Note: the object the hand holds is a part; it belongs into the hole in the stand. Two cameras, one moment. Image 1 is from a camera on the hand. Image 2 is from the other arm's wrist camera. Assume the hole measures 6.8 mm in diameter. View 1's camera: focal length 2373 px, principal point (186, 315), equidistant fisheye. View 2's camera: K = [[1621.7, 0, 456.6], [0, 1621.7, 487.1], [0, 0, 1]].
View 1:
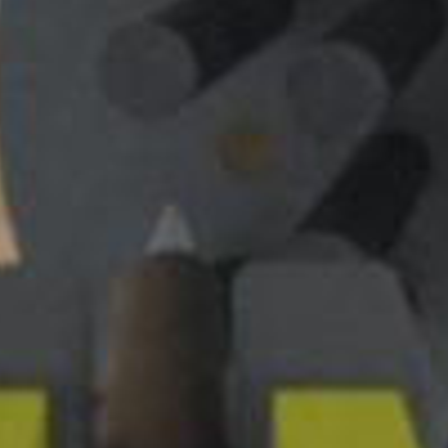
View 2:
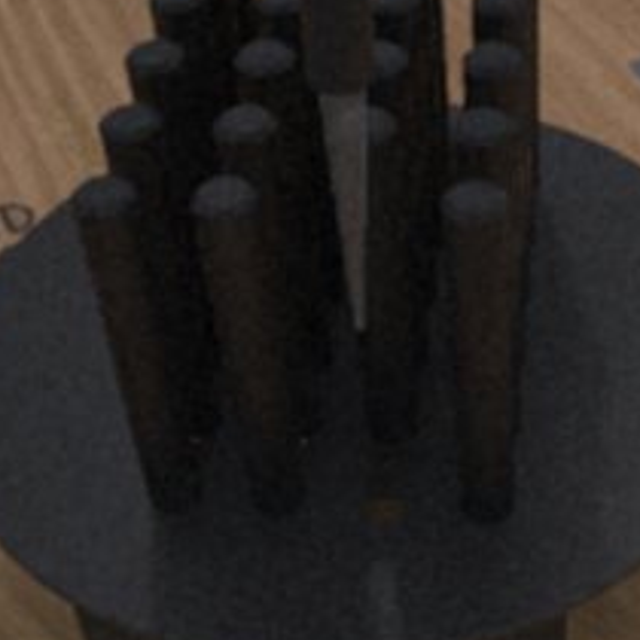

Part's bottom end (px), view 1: (172, 209)
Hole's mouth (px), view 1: (247, 148)
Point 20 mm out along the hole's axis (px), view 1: (214, 180)
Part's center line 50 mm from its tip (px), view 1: (167, 346)
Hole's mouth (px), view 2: (383, 505)
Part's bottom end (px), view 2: (359, 326)
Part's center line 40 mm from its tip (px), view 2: (339, 45)
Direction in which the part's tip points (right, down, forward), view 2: [0.03, 0.81, 0.59]
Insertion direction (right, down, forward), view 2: [0.04, 0.68, 0.73]
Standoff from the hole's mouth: 37.7 mm
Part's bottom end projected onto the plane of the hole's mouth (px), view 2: (380, 509)
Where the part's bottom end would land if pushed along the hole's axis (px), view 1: (240, 145)

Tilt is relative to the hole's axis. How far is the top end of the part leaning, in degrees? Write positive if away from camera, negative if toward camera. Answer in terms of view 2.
+11°

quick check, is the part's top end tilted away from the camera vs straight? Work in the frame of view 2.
yes

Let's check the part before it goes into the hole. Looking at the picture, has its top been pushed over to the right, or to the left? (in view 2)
Right

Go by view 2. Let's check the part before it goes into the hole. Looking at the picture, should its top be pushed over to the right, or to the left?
Left

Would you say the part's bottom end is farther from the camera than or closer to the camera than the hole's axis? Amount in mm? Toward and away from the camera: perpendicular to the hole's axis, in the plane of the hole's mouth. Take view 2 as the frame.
Closer, 0.7 mm

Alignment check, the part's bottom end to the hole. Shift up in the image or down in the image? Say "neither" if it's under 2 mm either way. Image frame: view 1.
neither
